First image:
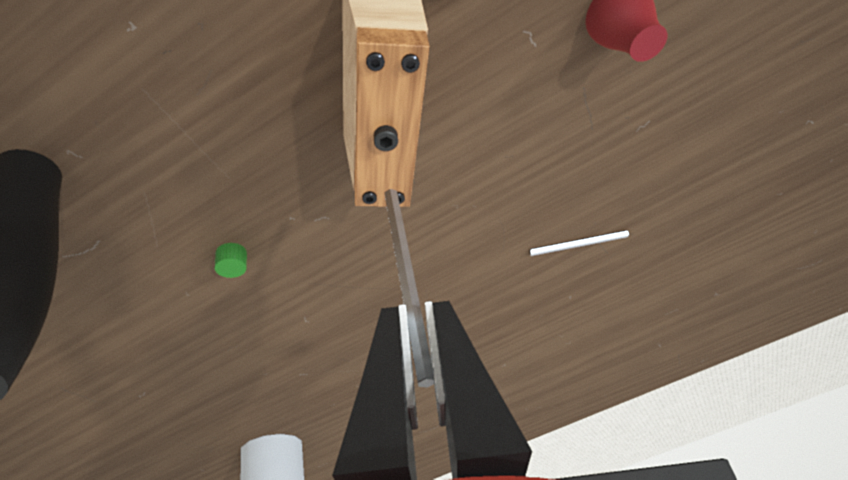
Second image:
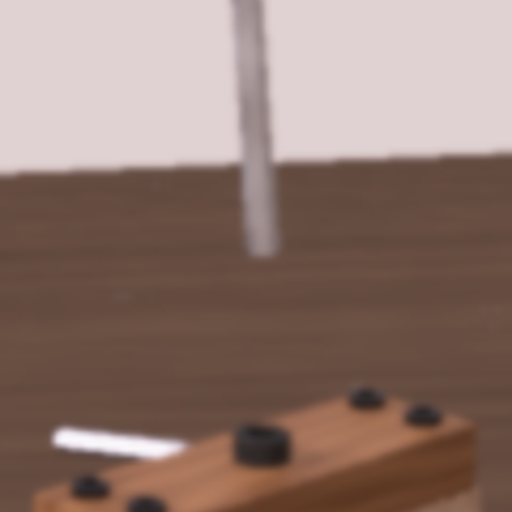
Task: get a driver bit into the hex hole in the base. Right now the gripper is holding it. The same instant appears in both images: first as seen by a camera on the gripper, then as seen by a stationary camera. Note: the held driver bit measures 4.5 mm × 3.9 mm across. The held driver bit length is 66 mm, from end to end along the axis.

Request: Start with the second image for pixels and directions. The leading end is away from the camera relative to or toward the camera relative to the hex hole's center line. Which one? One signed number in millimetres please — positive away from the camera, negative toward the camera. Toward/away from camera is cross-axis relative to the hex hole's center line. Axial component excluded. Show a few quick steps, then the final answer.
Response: The second image: leading end at (263, 254), hex hole at (262, 432)
The first image: leading end at (390, 193), hex hole at (386, 142)
Let g be the gap along the axis, d the offset away from the second image's camera, and s the offset to the right in the second image
s ≈ 0.0 mm
In the second image it looks 24.8 mm out along the axis: 0.95 g + 0.32 d = 24.8
In the first image it looks 0.0 mm across the axis (right is positive): 0.59 d - 0.81 s = 0.0
Solving: g = 26.1 mm, d = 0.0 mm
=> 0.0
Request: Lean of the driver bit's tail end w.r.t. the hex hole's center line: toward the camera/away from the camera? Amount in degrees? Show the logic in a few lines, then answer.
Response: If it were straight, the driver bit would be seen about 74° from end-on
It's seen about 75° from end-on
Its tail end leans 75 - 74 = 1° away from the camera, so its leading end points toward the camera
=> Away, 1 deg
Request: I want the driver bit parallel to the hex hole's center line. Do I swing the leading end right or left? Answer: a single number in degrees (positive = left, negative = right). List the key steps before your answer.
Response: Leading end at (263, 254)
30 mm back along its center line: (250, 45)
If it were straight, that would be at (265, 46)
The difference has a component of 15.3 px left
At about 7.18 px/mm, that's 15.3 / 7.18 = 2.1 mm
Its tail end leans asin(2.1 / 30) = 4° that way, so its leading end points right
=> 4
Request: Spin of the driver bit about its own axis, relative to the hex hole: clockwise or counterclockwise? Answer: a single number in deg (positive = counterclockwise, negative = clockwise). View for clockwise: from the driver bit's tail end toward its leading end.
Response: 9
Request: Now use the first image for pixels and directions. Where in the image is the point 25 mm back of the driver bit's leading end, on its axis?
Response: (401, 251)
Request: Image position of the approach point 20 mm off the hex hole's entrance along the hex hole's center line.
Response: (389, 180)
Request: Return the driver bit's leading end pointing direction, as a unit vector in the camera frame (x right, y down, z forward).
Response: [-0.16, -0.71, 0.69]
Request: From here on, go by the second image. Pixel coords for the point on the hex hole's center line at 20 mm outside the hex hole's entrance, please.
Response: (263, 296)
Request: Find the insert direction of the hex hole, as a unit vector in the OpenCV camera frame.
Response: [0.00, 0.99, 0.17]
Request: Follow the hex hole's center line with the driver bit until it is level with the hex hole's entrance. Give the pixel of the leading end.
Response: (262, 432)
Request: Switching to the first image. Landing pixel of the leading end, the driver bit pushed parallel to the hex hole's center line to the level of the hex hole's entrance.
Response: (386, 142)
